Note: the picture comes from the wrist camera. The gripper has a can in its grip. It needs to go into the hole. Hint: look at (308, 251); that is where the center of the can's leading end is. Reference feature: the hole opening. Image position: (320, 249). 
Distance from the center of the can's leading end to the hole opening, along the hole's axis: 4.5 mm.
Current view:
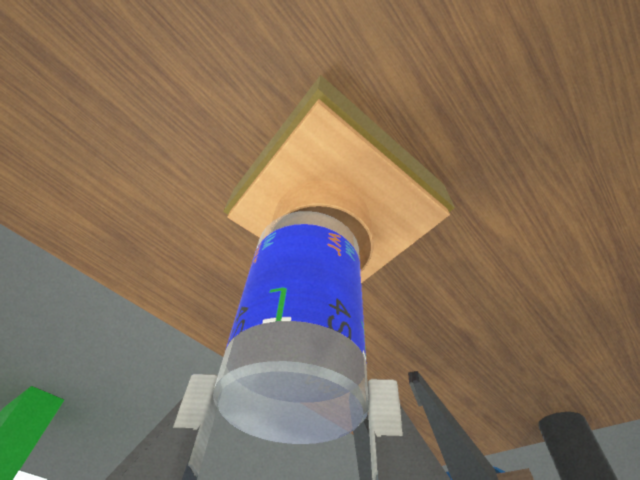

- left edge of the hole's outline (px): (269, 244)
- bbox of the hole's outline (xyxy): [269, 206, 370, 284]
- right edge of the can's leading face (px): (354, 255)
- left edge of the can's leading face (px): (262, 246)
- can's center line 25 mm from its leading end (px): (304, 286)
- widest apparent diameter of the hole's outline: 101 px
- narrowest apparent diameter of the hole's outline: 78 px
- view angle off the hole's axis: 40 deg
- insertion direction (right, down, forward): [0.05, -0.62, 0.79]
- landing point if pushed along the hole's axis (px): (309, 245)
